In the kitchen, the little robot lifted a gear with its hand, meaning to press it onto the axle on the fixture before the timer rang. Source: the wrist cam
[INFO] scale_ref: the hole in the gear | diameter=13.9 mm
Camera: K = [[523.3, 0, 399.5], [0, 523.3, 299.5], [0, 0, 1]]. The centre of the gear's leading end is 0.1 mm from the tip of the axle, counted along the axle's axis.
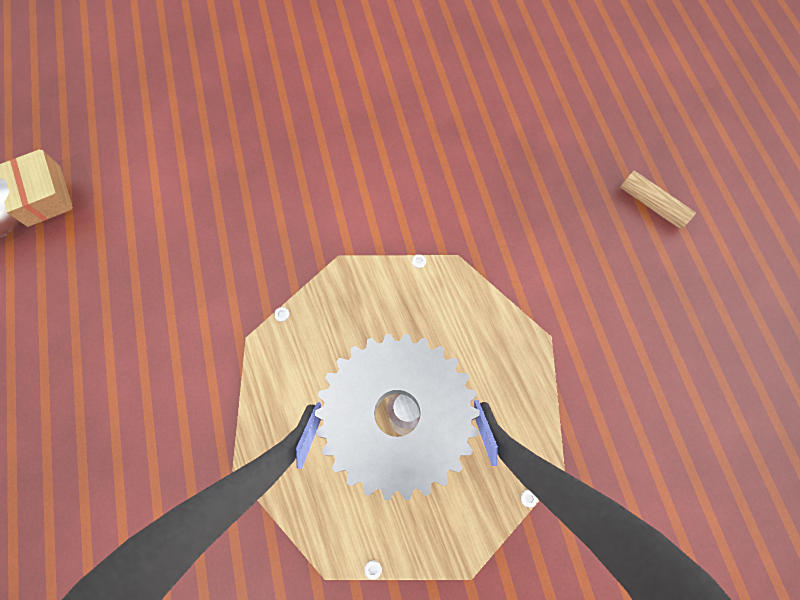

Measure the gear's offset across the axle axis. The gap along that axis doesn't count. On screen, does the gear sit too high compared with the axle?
No
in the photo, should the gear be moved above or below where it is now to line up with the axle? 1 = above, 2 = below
1
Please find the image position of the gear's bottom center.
[397, 416]
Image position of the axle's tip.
[408, 406]
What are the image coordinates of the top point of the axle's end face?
[407, 392]
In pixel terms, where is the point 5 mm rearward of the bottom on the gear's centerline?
[397, 414]
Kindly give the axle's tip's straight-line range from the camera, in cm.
16.8 cm
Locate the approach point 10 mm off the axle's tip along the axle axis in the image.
[408, 402]
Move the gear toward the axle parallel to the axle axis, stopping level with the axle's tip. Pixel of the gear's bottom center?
[397, 416]
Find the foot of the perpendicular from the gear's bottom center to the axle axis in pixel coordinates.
[408, 406]
